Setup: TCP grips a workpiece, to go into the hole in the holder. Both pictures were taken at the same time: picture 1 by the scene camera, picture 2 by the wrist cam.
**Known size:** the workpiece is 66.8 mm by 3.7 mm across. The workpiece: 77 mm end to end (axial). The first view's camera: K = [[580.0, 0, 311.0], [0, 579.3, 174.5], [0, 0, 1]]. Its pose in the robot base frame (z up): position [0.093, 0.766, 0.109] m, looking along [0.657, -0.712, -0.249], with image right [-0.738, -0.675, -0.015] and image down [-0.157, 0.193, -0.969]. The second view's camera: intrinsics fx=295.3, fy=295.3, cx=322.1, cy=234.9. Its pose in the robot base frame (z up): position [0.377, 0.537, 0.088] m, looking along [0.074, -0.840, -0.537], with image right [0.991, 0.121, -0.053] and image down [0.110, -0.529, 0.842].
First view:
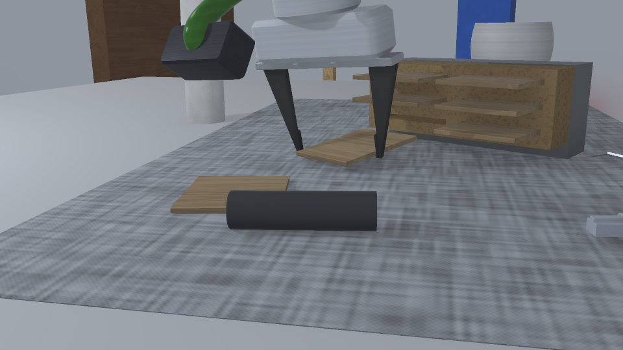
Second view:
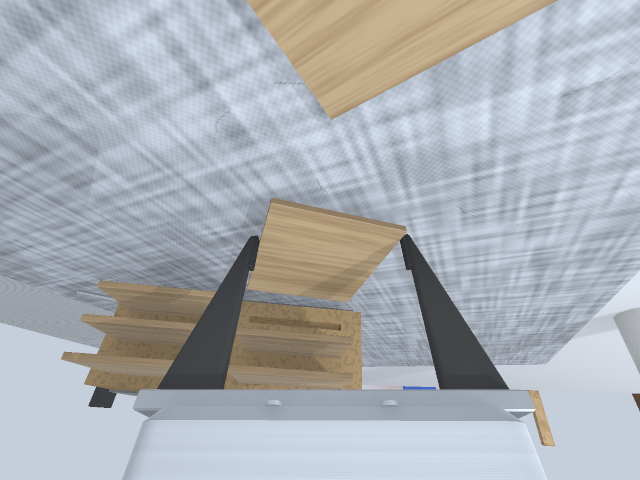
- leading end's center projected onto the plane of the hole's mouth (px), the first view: (412, 128)
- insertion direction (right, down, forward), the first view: [0.67, -0.19, 0.71]
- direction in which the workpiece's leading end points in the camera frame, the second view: [-0.32, 0.61, 0.72]
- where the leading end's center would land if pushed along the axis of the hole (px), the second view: (296, 311)

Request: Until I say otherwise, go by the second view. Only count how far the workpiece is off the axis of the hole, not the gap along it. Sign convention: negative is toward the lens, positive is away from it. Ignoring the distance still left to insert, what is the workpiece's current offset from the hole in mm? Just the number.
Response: 9.0

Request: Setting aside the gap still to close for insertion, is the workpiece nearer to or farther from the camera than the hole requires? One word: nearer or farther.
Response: farther
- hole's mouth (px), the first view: (412, 118)
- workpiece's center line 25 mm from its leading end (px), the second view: (310, 273)
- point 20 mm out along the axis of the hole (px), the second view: (296, 315)
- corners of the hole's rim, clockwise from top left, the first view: (382, 112), (445, 119), (445, 124), (382, 117)

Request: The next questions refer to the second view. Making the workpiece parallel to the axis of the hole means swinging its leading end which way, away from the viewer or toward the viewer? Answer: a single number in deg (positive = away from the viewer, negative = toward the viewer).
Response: 9

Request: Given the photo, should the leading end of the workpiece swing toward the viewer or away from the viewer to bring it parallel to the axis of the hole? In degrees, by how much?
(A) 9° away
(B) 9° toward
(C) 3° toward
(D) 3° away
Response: A

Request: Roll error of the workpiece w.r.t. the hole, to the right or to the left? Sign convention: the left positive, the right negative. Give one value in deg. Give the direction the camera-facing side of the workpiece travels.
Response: -3

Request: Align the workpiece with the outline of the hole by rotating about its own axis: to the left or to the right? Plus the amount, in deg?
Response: 3° left
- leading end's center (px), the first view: (389, 134)
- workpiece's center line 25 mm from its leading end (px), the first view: (367, 141)

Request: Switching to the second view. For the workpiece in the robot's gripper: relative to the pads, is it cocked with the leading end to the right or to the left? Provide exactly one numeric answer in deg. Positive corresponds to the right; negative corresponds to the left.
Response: -20
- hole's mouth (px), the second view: (295, 323)
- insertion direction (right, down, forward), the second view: [-0.12, 0.53, 0.84]
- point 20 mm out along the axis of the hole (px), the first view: (400, 121)
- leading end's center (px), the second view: (299, 293)

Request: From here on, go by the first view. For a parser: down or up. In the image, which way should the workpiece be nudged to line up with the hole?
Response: up

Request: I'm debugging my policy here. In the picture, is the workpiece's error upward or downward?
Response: Downward

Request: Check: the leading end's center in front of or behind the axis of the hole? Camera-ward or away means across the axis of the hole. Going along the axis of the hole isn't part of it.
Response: behind

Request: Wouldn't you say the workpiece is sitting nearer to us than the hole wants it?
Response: No
